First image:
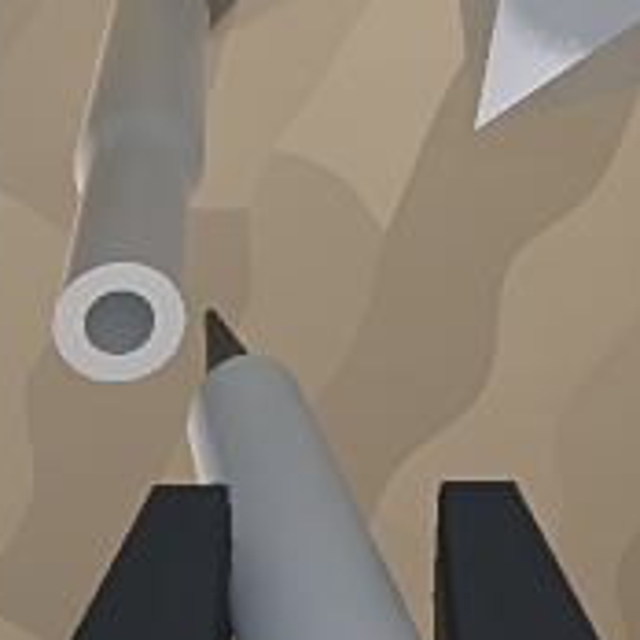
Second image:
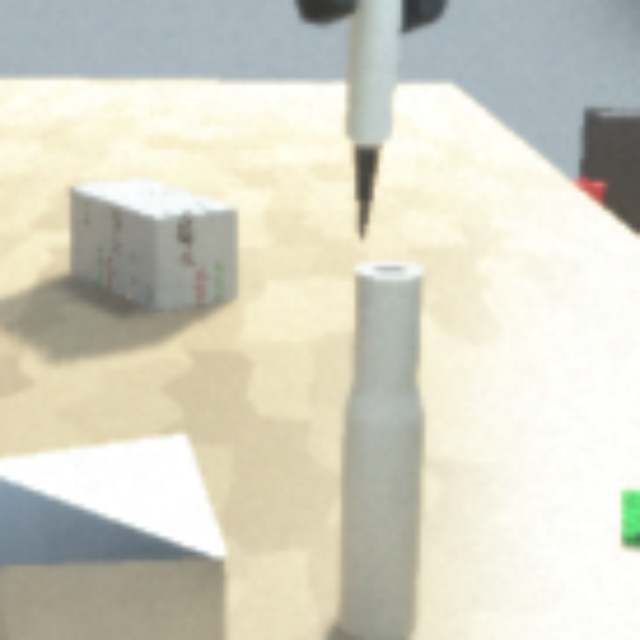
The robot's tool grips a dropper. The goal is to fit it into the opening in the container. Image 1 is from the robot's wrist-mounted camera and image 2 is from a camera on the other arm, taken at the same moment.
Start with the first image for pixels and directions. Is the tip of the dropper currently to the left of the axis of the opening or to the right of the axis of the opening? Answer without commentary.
Right

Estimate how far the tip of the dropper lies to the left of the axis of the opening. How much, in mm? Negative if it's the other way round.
-10

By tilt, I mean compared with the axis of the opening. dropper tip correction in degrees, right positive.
6

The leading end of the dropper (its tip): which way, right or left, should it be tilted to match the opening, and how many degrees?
Right, 6°

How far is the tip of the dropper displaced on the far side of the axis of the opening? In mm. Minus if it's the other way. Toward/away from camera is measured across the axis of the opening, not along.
-7

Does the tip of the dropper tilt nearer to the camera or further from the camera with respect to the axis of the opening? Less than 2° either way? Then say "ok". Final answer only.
Further

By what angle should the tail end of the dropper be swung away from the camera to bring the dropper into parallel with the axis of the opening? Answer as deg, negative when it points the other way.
+19
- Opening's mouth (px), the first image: (119, 322)
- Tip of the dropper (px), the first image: (210, 314)
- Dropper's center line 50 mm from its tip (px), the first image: (312, 606)
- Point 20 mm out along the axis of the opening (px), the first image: (100, 471)
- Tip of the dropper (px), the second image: (361, 239)
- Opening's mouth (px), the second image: (389, 269)
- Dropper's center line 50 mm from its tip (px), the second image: (375, 7)
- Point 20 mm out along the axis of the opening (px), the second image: (392, 177)
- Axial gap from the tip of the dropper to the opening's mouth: 9 mm
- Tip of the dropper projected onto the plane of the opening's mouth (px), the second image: (360, 281)
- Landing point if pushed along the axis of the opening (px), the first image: (211, 261)

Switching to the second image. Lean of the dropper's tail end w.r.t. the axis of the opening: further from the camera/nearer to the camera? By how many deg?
Nearer, 20°

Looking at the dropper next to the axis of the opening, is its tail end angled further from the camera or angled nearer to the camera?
Nearer
